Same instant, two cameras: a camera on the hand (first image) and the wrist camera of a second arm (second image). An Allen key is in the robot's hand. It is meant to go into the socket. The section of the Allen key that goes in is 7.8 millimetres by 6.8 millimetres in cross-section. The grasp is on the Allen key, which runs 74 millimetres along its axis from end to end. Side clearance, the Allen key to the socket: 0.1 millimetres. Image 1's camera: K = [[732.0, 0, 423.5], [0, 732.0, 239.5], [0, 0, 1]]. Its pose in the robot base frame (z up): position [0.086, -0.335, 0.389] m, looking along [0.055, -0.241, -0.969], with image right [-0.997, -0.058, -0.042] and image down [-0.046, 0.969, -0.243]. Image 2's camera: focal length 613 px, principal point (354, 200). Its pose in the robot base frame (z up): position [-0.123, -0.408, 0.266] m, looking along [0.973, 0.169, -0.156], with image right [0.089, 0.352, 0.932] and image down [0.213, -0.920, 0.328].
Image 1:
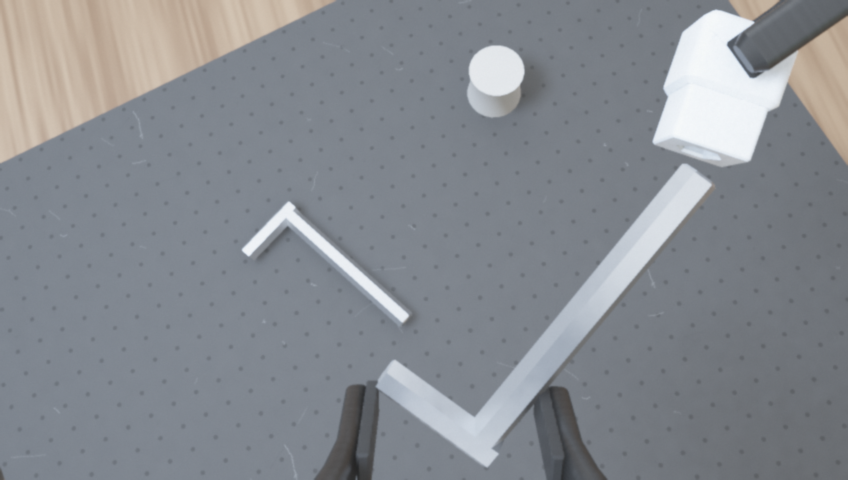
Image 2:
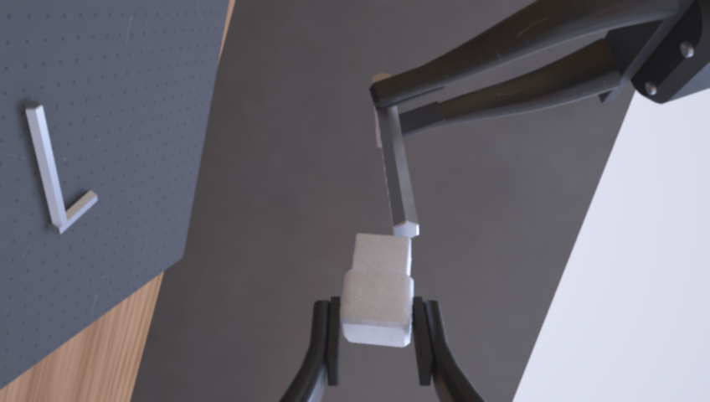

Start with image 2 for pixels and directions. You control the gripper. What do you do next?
Tilt the Allen key's rear end 10° right and 19° to the near side, pivoting on its tip. Shift the Allen key 5 mm left. Then push it straight in.
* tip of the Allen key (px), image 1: (700, 174)
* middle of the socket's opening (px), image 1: (698, 152)
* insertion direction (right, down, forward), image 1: [0.32, -0.95, -0.03]
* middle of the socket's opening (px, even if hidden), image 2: (384, 246)
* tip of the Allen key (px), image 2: (406, 231)
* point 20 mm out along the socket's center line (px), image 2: (391, 182)
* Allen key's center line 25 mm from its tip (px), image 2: (396, 171)
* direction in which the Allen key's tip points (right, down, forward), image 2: [0.06, 0.69, -0.72]
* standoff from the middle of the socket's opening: 5 mm
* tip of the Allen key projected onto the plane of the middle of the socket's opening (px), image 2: (404, 248)
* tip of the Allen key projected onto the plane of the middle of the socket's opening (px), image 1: (709, 149)
